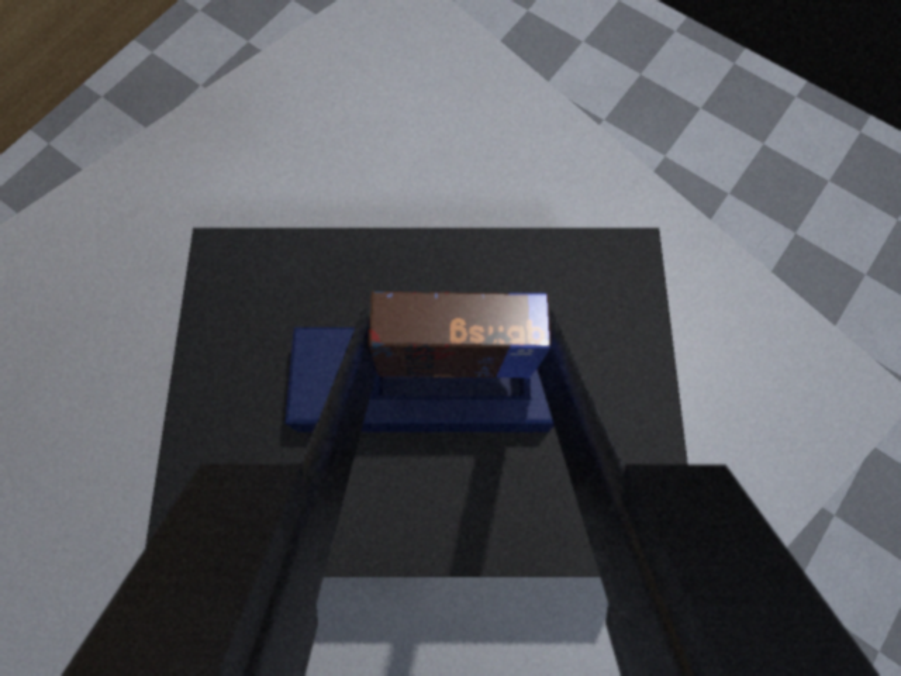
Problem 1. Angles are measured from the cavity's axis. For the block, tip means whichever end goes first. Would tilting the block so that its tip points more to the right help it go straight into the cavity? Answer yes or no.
yes
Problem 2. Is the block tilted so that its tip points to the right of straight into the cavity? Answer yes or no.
no
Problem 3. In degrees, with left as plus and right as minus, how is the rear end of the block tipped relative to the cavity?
-2.2°
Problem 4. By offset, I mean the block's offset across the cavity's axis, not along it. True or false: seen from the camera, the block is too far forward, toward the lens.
False
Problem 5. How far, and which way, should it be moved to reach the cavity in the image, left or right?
0.9 mm left
